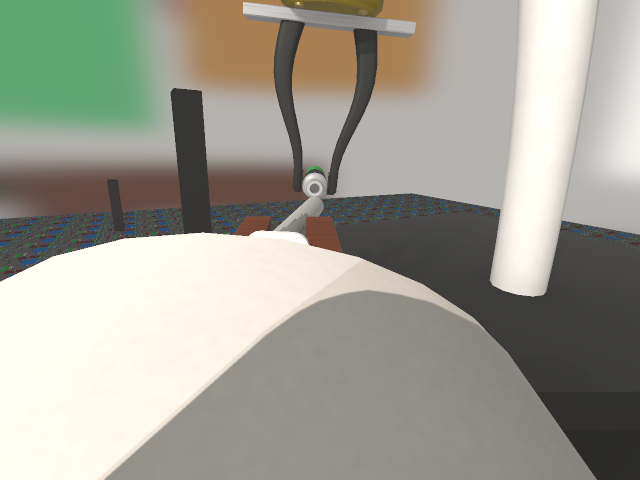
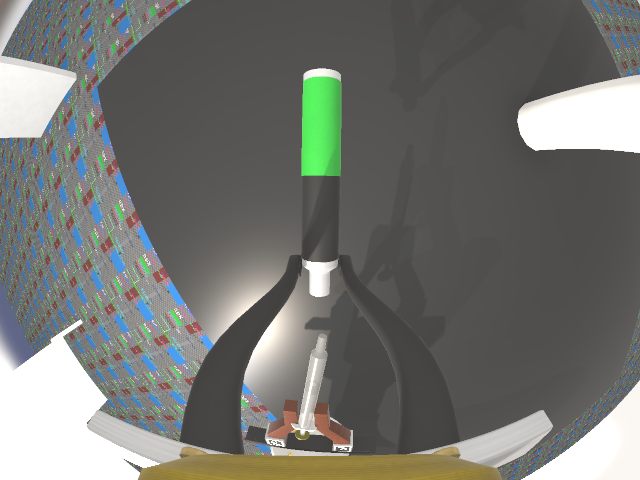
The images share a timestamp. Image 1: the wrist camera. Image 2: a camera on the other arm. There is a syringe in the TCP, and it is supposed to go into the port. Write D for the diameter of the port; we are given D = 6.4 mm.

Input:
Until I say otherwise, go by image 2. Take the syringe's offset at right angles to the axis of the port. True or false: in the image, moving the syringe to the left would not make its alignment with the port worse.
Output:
True
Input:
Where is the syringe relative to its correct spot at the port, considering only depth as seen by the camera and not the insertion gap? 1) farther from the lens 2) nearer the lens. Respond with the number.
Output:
1
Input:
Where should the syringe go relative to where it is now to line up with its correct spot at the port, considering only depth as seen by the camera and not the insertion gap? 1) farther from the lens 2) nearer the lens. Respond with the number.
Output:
2
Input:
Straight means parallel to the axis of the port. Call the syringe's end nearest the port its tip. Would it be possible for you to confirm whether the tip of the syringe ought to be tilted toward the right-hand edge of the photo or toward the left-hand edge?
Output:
It ought to be tilted toward the left-hand edge.
